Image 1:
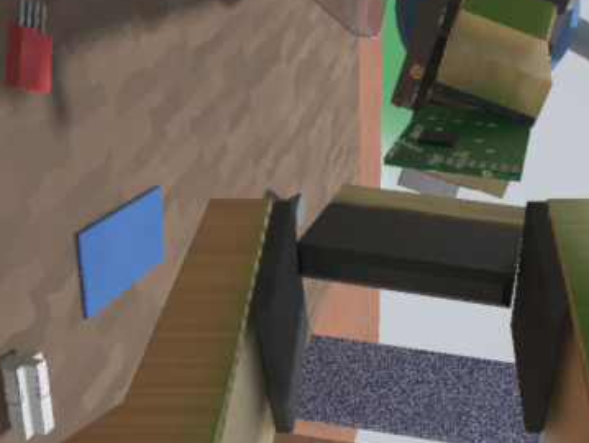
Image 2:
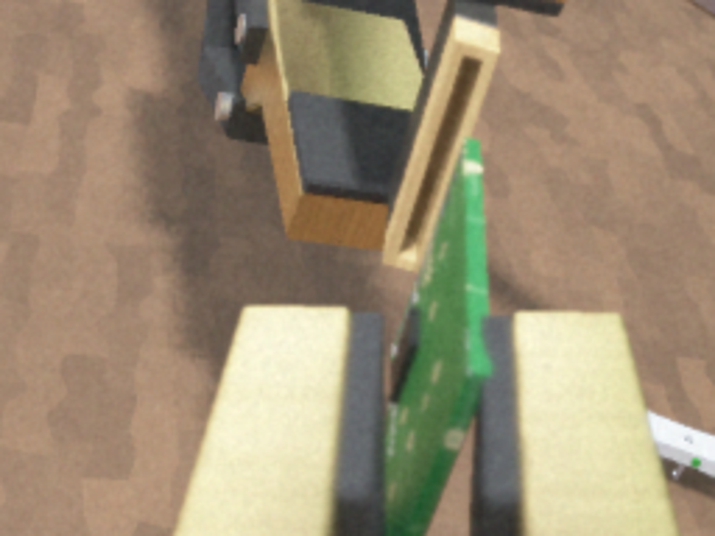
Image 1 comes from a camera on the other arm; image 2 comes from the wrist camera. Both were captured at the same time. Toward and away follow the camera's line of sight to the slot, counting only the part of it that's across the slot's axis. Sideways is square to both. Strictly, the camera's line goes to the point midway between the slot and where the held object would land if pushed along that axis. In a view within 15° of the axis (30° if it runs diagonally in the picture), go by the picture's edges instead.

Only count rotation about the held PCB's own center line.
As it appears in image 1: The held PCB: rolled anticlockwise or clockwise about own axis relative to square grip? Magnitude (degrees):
16° anticlockwise
